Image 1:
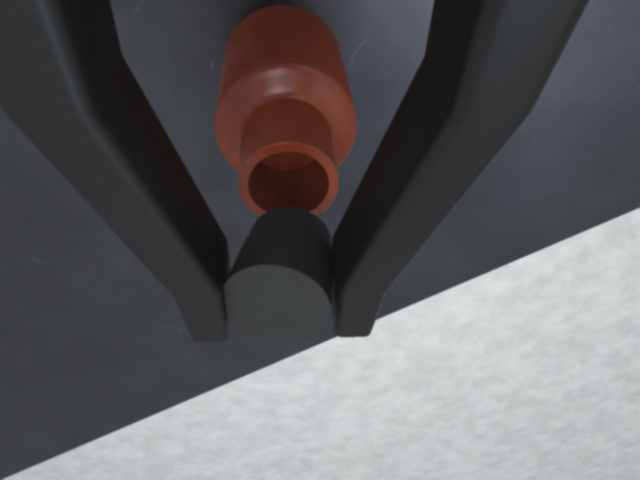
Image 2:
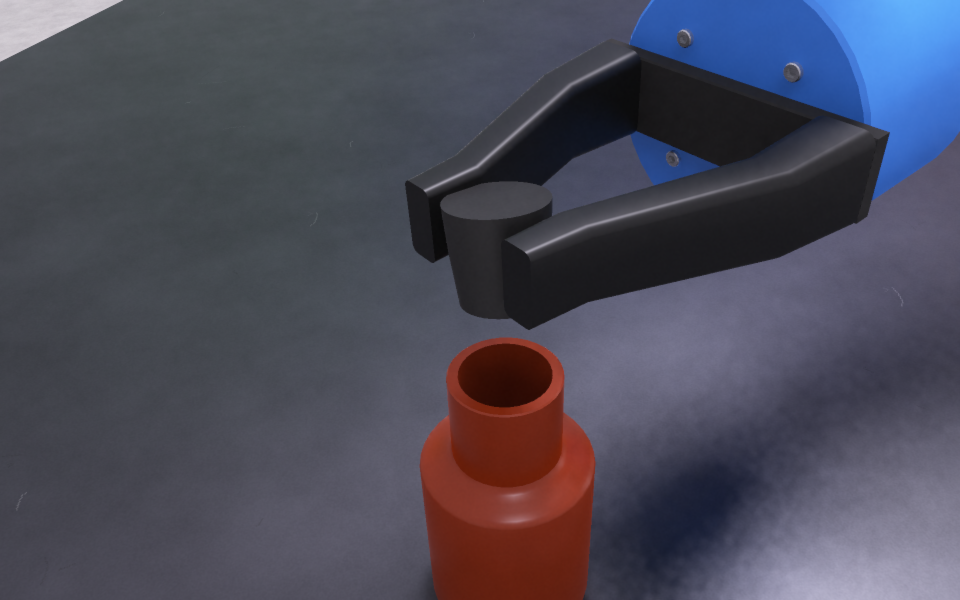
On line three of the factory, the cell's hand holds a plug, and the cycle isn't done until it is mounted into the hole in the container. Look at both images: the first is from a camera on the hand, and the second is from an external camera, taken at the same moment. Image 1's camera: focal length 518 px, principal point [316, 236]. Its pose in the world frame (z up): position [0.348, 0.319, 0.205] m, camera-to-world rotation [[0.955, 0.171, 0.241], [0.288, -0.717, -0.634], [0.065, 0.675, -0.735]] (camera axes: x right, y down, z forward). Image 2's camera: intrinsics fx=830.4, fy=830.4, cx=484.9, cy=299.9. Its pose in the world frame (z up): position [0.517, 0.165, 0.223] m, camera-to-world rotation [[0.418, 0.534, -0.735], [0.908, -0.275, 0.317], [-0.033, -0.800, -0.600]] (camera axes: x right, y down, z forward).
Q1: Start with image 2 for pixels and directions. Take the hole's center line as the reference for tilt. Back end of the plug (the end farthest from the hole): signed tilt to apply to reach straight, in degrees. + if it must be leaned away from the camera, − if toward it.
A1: -11°
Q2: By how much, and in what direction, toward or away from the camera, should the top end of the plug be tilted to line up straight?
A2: 11° toward the camera
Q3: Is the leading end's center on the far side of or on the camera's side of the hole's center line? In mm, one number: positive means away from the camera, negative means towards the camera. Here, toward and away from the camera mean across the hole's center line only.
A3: 0.1
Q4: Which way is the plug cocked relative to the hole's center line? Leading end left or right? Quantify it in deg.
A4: right, 3°
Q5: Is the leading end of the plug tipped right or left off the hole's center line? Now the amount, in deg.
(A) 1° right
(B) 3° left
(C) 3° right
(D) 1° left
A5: C
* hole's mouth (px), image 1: [288, 185]
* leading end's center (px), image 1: [291, 240]
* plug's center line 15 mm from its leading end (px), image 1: [282, 278]
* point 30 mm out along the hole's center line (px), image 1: [291, 257]
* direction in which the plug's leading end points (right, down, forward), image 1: [0.11, -0.61, 0.79]
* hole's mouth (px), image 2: [505, 374]
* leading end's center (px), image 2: [504, 298]
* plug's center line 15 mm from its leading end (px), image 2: [499, 239]
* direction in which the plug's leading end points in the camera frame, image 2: [0.08, 0.89, 0.44]
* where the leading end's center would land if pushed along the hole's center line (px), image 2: [505, 373]
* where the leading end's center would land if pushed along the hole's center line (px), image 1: [288, 185]
